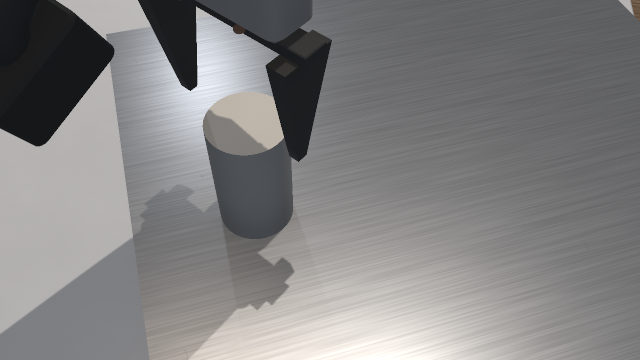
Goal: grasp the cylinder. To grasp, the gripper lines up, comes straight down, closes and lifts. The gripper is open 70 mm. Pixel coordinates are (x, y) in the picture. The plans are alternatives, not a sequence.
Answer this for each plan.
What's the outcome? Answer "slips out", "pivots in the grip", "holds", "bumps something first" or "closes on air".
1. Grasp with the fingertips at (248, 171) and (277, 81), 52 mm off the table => bumps something first
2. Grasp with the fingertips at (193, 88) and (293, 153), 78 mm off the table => closes on air
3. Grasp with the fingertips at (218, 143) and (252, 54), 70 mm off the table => bumps something first
